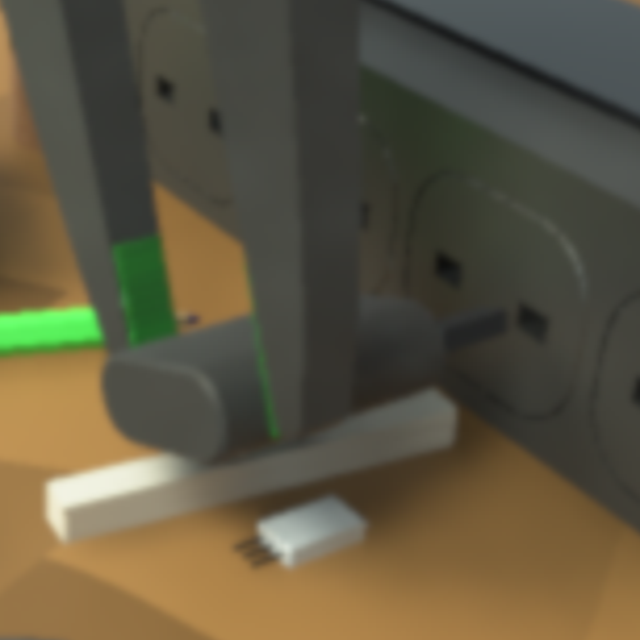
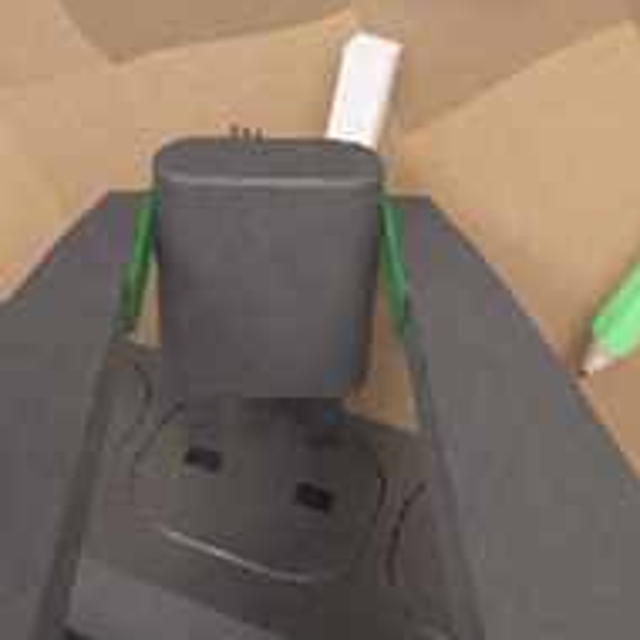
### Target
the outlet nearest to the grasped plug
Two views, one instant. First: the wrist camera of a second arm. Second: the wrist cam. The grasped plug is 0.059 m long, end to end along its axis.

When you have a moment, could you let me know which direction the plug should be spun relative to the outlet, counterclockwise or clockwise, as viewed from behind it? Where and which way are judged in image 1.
Clockwise

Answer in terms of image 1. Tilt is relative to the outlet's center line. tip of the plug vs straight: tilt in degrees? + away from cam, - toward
+2°

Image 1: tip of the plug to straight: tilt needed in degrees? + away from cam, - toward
-2°

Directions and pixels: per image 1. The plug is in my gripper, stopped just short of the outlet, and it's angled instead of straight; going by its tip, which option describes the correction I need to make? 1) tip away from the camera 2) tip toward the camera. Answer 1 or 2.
2

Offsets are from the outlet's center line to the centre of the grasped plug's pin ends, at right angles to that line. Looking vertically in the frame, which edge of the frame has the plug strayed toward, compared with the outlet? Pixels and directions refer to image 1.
The bottom edge

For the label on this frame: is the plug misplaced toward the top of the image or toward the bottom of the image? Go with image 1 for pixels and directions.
Bottom
